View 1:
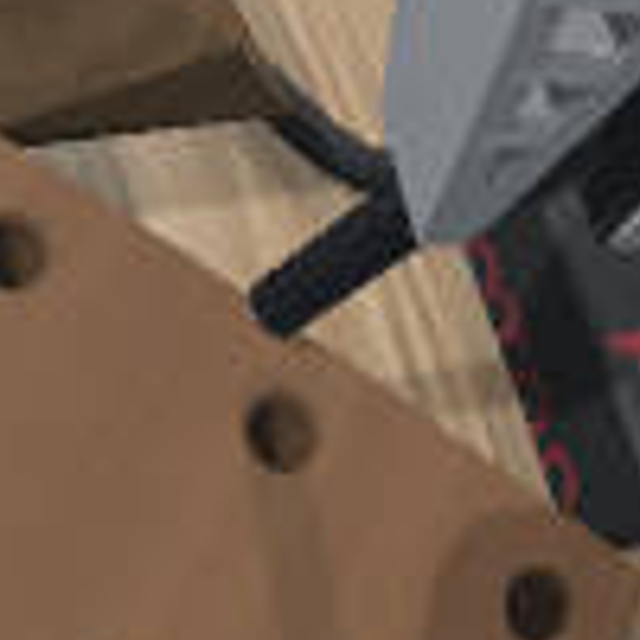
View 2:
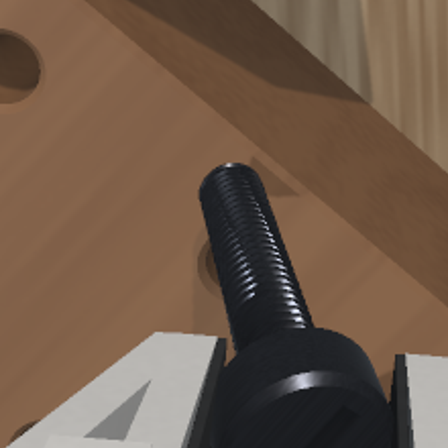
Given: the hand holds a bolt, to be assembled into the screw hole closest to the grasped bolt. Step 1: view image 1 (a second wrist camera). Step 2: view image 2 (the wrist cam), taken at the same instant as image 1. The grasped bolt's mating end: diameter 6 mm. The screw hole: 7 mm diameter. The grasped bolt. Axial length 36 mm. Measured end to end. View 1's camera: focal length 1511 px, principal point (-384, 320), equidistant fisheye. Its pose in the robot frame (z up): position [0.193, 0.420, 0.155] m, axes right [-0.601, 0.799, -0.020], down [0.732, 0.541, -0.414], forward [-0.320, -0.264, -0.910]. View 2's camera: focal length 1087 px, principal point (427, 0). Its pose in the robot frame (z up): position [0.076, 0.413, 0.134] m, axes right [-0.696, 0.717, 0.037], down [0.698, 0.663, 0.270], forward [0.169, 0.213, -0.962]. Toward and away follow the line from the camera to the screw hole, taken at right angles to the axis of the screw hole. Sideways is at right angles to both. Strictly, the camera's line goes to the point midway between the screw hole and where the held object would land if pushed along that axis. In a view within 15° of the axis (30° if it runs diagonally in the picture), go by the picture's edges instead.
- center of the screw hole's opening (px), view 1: (286, 432)
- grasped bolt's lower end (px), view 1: (273, 308)
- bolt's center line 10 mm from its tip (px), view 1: (342, 260)
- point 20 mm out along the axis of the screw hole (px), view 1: (381, 340)
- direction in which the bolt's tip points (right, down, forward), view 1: [-0.25, 0.40, 0.88]
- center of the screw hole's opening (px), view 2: (240, 266)
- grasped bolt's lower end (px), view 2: (230, 190)
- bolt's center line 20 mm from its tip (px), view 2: (266, 309)
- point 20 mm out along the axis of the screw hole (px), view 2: (208, 391)
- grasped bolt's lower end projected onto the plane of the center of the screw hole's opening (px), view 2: (236, 171)
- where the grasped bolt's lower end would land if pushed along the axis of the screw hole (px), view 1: (257, 327)
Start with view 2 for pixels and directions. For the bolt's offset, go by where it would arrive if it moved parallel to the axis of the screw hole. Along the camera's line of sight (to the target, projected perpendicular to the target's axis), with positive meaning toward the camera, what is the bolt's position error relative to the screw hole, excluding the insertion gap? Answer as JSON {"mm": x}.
{"mm": 10}
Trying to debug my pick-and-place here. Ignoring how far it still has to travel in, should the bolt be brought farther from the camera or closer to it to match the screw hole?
Farther
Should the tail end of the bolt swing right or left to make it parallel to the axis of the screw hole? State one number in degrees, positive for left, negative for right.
15
